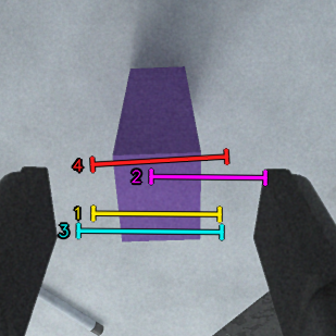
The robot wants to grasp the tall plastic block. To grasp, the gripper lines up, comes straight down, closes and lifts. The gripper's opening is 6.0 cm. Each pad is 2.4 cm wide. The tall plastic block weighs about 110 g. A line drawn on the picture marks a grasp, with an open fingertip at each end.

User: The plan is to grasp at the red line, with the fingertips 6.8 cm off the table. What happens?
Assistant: It's held firmly, and lifts cleanly.
